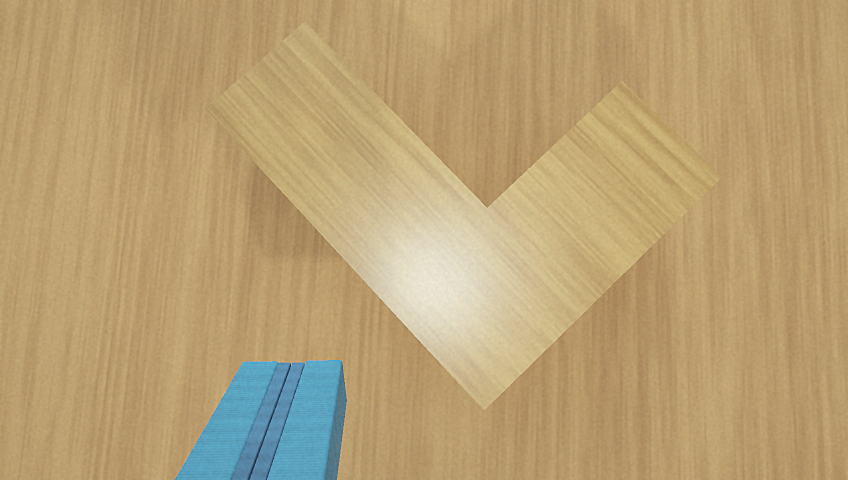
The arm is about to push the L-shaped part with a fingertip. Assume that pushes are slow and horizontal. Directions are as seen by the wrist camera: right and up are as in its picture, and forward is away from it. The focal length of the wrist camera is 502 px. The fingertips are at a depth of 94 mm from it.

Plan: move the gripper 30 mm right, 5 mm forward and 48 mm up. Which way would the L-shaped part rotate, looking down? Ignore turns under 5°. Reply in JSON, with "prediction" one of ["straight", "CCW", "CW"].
{"prediction": "CW"}

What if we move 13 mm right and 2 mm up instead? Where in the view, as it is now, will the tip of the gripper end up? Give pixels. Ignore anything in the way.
[362, 372]
